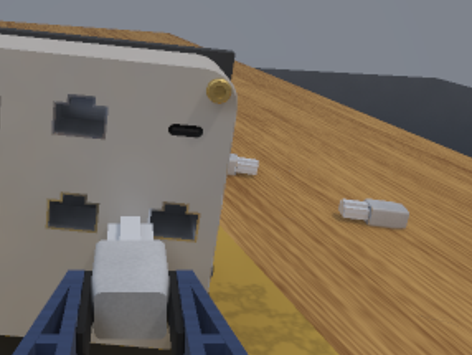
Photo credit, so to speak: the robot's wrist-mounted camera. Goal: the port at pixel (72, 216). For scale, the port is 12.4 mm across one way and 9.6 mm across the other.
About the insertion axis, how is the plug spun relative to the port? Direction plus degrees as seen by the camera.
CCW 6°
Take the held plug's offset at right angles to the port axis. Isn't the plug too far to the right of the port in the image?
Yes
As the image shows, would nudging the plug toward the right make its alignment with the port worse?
Yes
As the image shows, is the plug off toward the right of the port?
Yes
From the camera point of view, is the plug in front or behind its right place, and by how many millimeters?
Behind, 4 mm
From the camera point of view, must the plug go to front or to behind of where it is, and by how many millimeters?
To front, 4 mm
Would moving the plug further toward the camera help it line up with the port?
Yes
